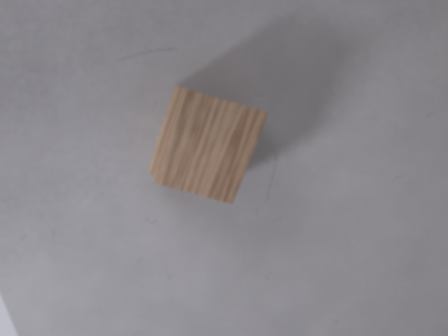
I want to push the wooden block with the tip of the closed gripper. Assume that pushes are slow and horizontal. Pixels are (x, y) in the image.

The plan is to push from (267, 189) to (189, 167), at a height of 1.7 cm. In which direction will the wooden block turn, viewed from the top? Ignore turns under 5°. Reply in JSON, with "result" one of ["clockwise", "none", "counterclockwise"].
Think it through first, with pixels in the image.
In the image, it goes mostly left.
The center of mass is at (203, 143).
The push's line passes below the center of mass.
Pushing left, below the center of mass, turns it clockwise.
Answer: {"result": "clockwise"}
